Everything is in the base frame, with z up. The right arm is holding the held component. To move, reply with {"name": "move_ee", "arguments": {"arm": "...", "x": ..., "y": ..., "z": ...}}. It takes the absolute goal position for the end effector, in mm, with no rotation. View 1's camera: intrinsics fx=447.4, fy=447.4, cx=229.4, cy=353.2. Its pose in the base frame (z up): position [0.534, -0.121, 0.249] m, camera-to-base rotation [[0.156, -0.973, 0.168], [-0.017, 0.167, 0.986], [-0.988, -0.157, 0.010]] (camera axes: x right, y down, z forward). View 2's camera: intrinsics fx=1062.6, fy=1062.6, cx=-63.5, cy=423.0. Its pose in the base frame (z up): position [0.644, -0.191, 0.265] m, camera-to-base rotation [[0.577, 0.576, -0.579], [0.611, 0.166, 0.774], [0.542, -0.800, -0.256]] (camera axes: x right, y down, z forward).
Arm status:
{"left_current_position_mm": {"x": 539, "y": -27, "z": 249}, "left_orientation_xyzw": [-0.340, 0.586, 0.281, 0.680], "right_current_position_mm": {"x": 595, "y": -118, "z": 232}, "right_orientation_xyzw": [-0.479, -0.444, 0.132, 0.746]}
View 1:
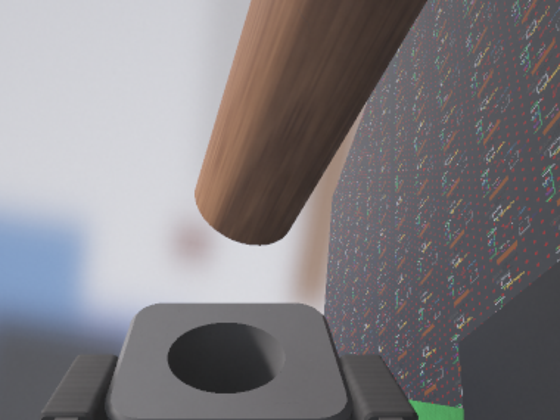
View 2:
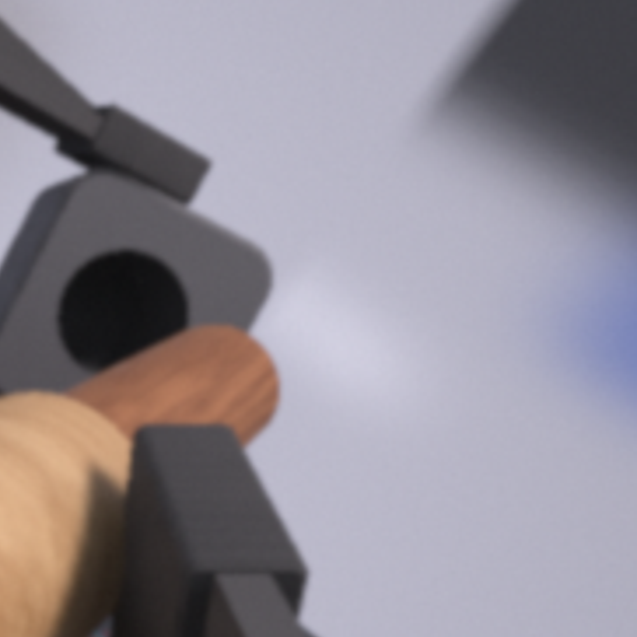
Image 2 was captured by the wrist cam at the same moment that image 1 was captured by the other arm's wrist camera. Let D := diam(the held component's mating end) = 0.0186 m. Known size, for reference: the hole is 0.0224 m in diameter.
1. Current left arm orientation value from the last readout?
[-0.340, 0.586, 0.281, 0.680]
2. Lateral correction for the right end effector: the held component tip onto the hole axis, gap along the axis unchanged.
{"name": "move_ee", "arguments": {"arm": "right", "x": 586, "y": -126, "z": 234}}
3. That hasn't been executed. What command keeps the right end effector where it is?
{"name": "move_ee", "arguments": {"arm": "right", "x": 595, "y": -118, "z": 232}}
